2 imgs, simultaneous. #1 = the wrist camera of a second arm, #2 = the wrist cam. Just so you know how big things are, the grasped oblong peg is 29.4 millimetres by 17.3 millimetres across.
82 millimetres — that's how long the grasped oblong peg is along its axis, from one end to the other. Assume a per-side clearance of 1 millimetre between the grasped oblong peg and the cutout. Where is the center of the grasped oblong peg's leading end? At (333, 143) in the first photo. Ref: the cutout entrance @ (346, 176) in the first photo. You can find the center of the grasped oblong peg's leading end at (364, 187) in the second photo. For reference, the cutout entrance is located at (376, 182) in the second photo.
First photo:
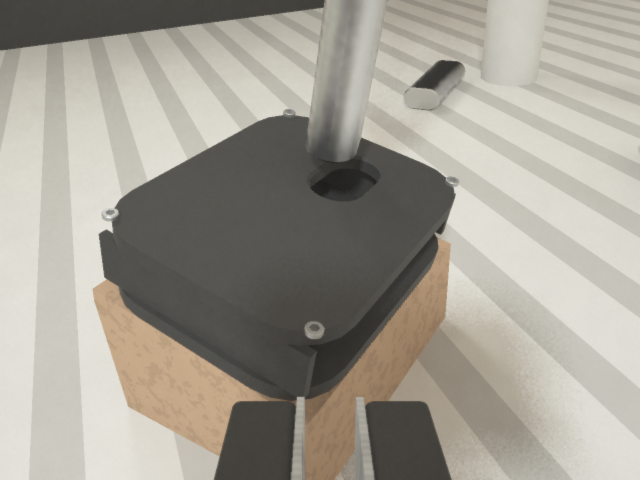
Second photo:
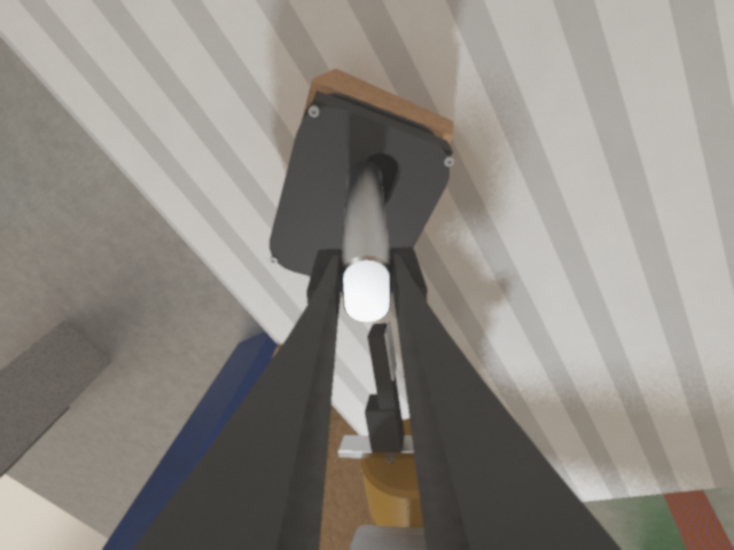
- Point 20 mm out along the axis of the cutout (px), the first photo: (355, 125)
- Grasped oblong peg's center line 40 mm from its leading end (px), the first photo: (352, 27)
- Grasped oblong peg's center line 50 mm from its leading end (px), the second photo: (365, 241)
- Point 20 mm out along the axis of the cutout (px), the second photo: (377, 199)
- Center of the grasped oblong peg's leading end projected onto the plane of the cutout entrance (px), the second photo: (364, 178)
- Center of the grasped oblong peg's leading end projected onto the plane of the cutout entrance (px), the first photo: (329, 169)
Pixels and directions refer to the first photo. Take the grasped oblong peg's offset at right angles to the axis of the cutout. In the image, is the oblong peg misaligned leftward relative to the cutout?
Yes
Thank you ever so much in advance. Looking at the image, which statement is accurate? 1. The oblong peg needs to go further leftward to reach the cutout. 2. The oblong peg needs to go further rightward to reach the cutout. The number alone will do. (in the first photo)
2
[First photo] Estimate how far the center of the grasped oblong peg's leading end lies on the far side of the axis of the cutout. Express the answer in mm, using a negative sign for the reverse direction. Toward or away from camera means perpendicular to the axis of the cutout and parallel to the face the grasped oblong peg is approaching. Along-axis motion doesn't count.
2.6
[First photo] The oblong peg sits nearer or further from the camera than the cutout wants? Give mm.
Further, 2.6 mm.
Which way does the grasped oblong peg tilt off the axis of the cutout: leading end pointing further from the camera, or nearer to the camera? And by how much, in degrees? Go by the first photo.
0°
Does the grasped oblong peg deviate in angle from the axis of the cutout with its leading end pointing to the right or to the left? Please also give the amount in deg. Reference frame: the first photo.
0°
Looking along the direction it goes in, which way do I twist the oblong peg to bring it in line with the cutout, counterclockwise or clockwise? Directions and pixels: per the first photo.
Twist it 21° clockwise.
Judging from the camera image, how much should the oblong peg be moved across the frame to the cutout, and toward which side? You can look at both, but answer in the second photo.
6.4 mm toward the right
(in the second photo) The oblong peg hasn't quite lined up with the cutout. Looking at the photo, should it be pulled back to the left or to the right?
It should be pulled back to the right.
